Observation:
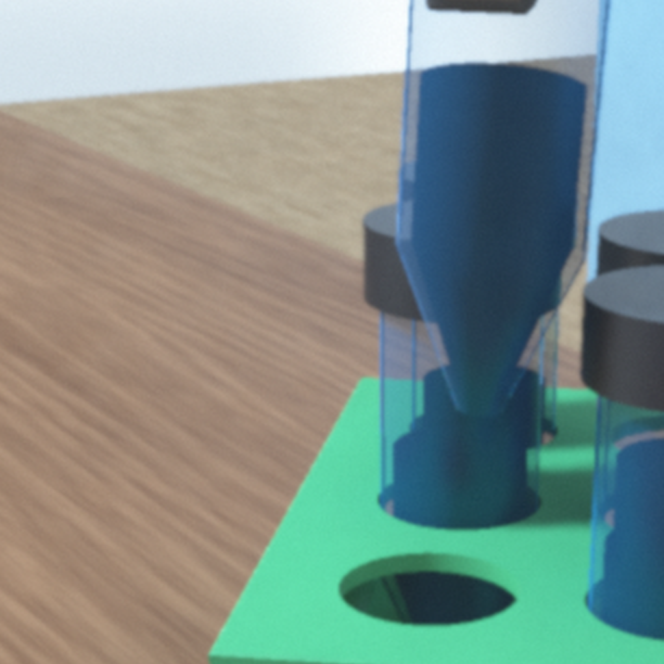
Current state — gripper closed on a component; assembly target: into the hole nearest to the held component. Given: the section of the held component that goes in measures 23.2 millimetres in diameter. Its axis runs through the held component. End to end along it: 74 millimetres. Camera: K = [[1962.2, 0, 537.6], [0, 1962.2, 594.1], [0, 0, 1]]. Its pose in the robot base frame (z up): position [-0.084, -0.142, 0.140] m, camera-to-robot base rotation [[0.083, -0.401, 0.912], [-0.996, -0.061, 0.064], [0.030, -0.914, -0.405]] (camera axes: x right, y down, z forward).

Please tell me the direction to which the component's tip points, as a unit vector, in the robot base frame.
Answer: [0.05, 0.06, -1.00]

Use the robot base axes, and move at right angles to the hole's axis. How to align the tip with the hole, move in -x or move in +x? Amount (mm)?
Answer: 0 mm

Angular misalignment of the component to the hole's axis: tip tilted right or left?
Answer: left

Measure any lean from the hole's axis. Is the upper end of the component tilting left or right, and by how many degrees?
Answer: Right, 3 degrees

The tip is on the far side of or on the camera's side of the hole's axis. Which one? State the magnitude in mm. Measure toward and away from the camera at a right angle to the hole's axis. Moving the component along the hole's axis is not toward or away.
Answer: 0 mm

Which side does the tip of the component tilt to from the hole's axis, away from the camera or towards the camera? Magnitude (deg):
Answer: away, 3 deg
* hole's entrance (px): (429, 587)
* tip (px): (479, 408)
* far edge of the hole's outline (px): (431, 552)
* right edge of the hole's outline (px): (521, 589)
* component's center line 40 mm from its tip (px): (503, 91)
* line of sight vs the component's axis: 68 deg
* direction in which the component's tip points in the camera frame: [-0.08, 0.89, 0.45]
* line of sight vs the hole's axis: 66 deg
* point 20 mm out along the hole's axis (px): (431, 444)
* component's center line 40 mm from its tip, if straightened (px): (485, 86)
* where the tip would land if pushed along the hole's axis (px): (475, 589)
